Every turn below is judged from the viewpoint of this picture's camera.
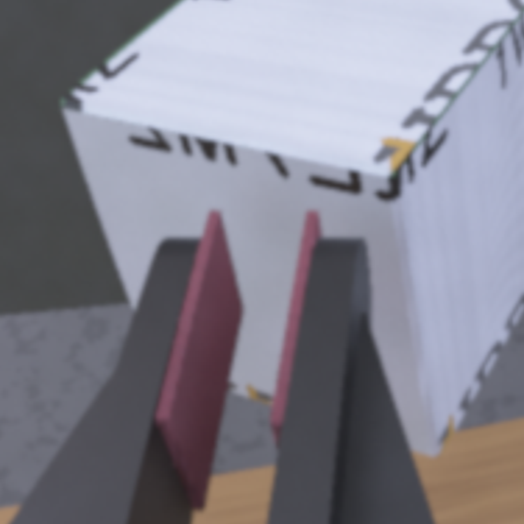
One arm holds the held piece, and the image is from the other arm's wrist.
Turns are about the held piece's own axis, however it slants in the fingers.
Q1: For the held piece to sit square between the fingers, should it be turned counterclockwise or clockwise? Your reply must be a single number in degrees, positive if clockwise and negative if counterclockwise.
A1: 7
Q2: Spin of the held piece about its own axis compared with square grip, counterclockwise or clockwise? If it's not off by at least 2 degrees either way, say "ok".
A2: Counterclockwise
